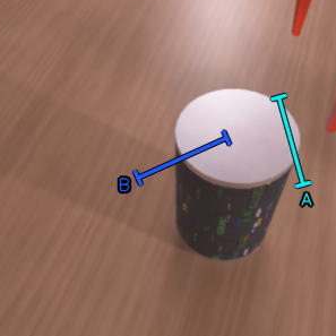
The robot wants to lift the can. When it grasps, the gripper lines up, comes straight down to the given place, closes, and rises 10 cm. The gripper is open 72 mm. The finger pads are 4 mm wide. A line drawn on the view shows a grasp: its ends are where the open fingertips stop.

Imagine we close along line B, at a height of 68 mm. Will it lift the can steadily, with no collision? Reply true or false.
false
